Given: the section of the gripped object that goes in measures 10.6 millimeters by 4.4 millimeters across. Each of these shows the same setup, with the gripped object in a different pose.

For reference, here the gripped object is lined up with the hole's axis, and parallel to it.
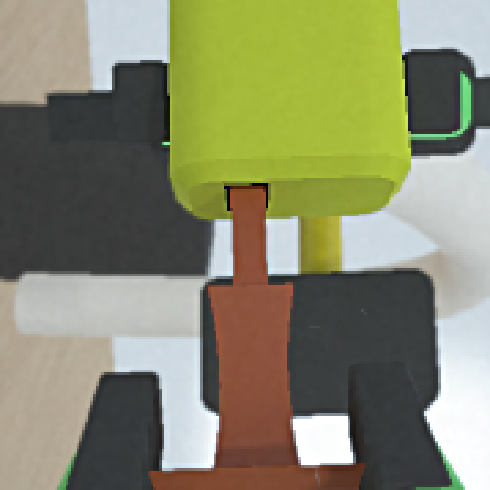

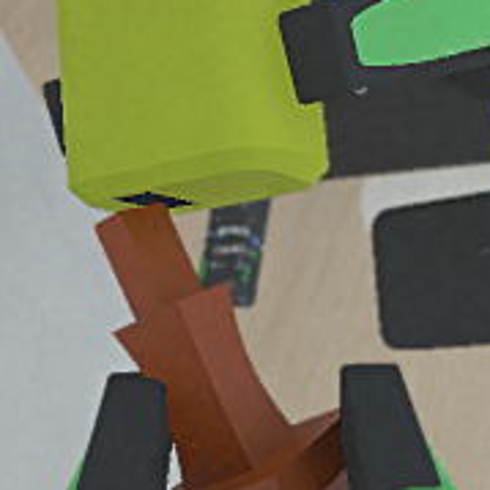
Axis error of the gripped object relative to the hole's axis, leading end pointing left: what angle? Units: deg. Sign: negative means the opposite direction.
20
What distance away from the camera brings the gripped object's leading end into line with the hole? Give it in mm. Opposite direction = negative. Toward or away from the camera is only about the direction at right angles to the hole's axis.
2.4
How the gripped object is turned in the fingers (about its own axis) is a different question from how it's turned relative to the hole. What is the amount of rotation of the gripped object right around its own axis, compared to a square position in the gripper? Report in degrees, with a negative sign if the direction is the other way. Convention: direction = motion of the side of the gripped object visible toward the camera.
-28
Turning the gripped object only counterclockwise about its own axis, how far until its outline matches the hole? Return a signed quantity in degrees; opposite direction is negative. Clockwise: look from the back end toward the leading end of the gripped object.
-1
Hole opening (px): (156, 201)
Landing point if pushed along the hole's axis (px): (128, 199)

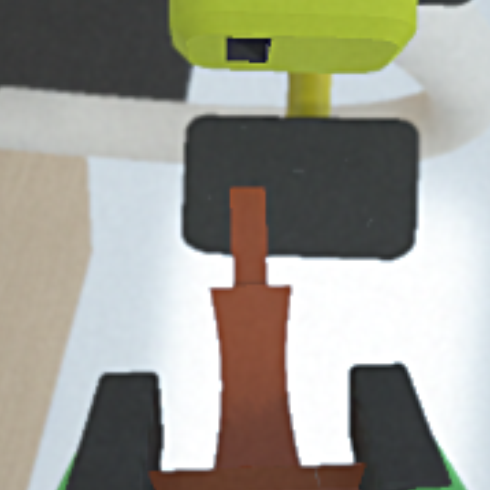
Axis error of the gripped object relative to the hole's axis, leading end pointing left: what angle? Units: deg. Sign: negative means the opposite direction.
3
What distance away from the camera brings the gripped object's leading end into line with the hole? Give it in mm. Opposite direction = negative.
-3.2
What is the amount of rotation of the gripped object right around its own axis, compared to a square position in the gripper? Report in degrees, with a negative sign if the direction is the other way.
0
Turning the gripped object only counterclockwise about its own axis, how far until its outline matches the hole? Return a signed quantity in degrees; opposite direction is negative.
-2
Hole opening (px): (247, 50)
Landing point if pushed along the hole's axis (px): (250, 57)

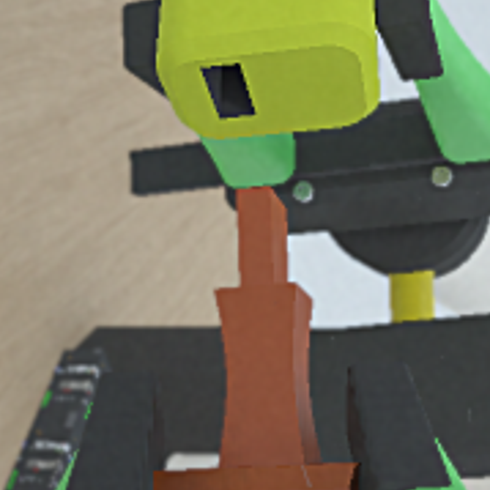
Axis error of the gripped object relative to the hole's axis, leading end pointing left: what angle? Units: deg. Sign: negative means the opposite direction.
3
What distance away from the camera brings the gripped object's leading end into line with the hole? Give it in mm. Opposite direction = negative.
1.5
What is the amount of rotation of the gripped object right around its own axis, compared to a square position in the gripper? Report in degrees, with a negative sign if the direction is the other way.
-13
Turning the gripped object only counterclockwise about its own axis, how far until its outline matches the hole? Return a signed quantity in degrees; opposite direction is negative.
-2
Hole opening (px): (229, 92)
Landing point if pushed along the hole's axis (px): (263, 86)

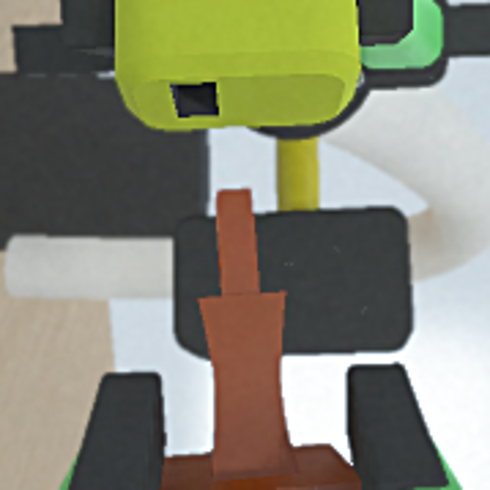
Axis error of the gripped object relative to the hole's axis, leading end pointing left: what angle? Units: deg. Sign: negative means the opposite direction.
2
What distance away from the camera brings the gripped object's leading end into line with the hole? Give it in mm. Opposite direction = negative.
0.5
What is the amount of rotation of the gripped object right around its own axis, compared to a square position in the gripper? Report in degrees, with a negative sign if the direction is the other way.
3
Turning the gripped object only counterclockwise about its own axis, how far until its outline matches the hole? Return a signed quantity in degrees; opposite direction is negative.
3
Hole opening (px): (195, 100)
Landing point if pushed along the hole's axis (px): (228, 98)

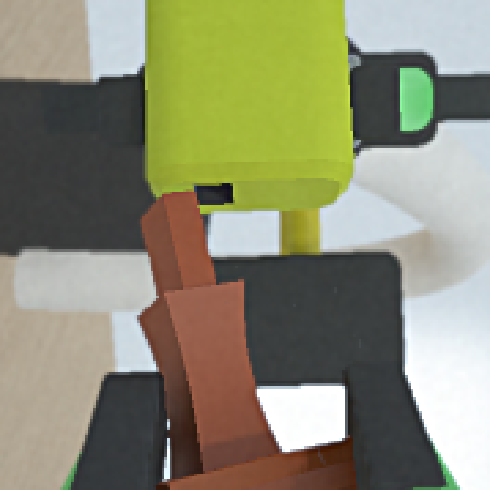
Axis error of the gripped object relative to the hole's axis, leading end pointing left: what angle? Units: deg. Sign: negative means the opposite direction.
11
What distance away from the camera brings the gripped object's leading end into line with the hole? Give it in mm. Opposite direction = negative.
17.6
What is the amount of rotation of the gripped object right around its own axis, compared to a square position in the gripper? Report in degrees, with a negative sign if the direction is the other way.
23
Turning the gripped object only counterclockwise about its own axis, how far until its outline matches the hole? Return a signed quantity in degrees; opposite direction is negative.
23
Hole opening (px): (214, 195)
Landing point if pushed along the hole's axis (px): (165, 160)

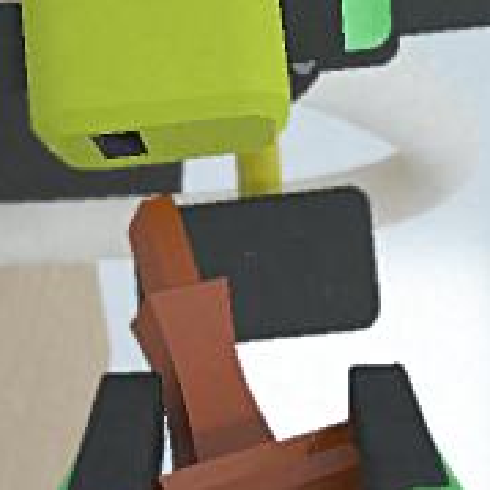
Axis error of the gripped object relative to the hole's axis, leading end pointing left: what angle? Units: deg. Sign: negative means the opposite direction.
10
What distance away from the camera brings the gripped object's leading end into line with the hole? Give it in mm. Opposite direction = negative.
-9.6
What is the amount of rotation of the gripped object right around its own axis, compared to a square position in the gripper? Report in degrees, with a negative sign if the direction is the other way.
19
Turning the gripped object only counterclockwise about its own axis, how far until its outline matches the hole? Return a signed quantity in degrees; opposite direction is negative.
20
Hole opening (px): (121, 145)
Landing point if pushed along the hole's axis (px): (143, 162)

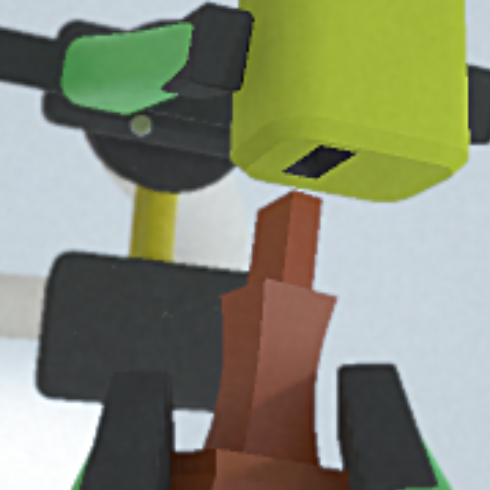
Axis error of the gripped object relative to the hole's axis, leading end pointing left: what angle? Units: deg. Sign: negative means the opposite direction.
-5
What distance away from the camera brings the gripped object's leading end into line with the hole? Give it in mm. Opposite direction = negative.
1.1
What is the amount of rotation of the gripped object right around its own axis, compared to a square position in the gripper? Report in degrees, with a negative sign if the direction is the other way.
27
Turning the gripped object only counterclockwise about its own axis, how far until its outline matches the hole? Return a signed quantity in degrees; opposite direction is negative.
2
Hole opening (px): (318, 162)
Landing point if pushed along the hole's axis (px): (290, 159)
